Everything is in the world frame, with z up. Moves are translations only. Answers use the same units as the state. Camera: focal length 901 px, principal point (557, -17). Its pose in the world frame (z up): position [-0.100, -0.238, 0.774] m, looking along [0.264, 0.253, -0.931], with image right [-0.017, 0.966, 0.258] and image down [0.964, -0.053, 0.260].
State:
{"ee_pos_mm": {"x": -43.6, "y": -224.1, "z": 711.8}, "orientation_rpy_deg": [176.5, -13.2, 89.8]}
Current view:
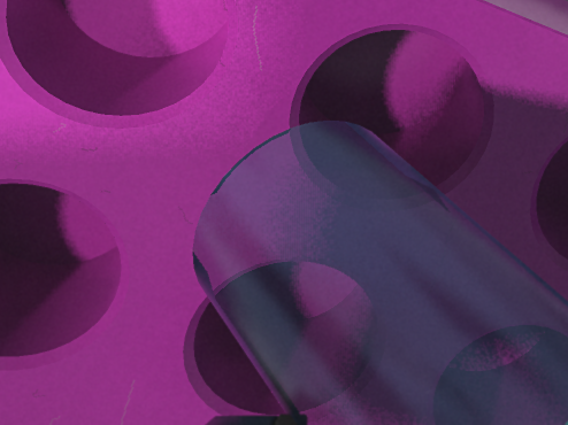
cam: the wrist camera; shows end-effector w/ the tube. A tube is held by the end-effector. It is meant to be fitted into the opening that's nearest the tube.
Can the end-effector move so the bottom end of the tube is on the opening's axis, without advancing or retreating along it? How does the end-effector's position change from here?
{"x": -0.3, "y": 12.1, "z": 0.0}
